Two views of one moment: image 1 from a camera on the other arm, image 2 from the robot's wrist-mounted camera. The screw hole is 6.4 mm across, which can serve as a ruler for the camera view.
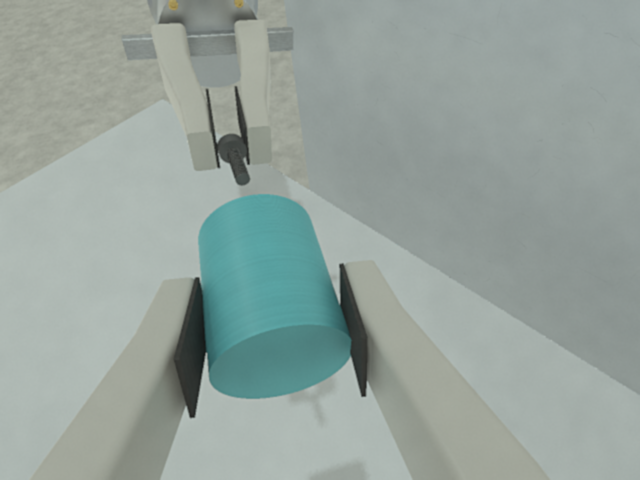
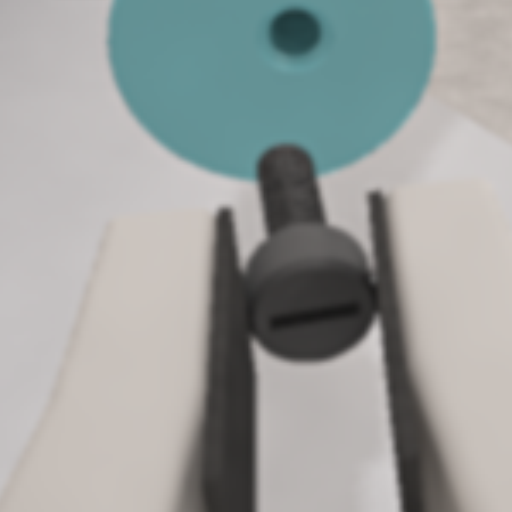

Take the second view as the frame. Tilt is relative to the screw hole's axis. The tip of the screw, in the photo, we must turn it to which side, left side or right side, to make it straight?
right
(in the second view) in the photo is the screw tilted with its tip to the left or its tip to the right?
left
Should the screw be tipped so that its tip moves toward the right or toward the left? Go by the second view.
Its tip should move toward the right.
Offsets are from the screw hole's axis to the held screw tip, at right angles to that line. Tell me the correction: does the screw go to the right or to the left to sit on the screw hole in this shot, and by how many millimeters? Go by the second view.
To the right, 2 millimeters
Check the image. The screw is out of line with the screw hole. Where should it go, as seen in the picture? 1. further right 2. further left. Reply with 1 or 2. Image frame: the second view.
1
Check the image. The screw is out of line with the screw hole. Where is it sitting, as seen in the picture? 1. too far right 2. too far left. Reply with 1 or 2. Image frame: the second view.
2
